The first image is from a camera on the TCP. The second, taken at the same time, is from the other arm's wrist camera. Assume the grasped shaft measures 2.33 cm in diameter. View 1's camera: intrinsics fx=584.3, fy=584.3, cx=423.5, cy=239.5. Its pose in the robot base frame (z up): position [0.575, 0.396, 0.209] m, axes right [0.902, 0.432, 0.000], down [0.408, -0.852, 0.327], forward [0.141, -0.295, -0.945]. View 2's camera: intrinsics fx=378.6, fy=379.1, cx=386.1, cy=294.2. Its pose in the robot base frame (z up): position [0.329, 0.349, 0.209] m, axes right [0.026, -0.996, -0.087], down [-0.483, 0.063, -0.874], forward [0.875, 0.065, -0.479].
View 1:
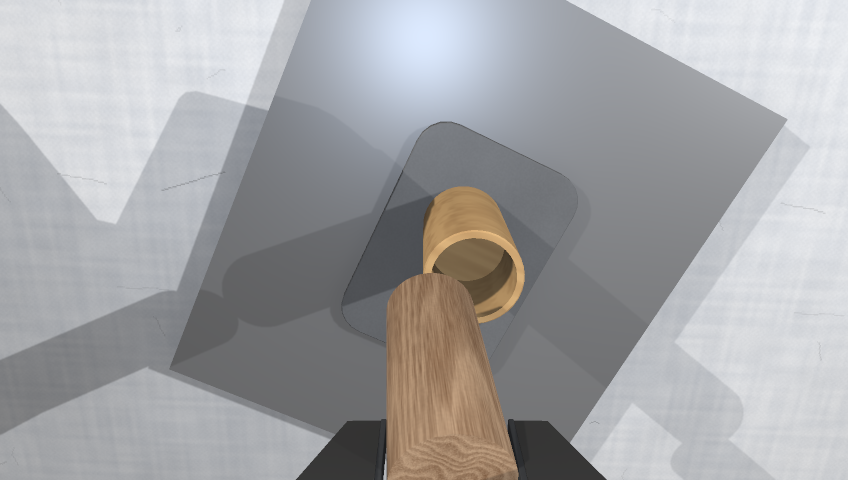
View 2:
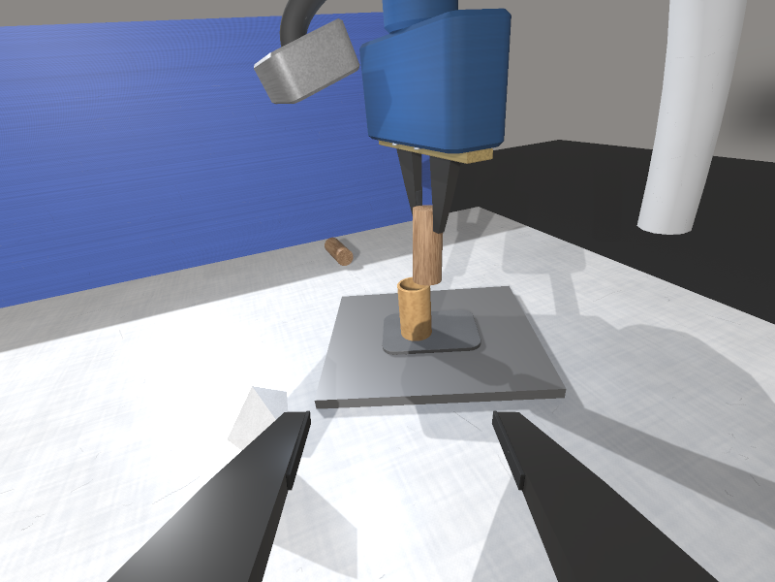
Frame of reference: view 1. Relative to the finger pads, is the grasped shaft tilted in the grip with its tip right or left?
Left
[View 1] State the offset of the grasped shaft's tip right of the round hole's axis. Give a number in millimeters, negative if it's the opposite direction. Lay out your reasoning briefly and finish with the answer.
Tip at (430, 311), round hole at (473, 278)
Gap along the axis ≈ 6.9 mm
Pushed straight in, it lands at (429, 301)
Its miss has a component of 46.1 px left
Scale that way ≈ 3.64 px/mm
Offset = 46.1 / 3.64 = 12.7 mm
=> -12.7
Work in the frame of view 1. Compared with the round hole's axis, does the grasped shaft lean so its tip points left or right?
Left
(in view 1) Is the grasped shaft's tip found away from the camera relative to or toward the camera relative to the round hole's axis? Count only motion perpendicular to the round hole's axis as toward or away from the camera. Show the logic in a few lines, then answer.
View 1: tip at (430, 311), round hole at (473, 278)
View 2: tip at (427, 280), round hole at (413, 284)
Let g be the gap along the axis, d the offset away from view 1's camera, and s the offset to the right in view 1
s ≈ -12.7 mm
In view 1 it looks 6.3 mm out along the axis: 0.4 g + 0.91 d + 0.09 s = 6.3
In view 2 it looks 2.5 mm out along the axis: 0.89 g + 0.25 d + 0.39 s = 2.5
Solving: g = 6.9 mm, d = 5.1 mm
=> Away
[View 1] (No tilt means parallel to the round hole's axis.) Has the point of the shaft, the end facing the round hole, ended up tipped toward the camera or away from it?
Toward the camera
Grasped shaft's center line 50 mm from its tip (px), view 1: (448, 450)
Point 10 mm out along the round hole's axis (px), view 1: (477, 294)
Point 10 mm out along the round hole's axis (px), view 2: (413, 273)
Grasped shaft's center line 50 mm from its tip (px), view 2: (427, 219)
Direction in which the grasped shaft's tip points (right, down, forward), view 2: [0.03, 0.92, 0.40]
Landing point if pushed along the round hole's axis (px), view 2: (427, 287)
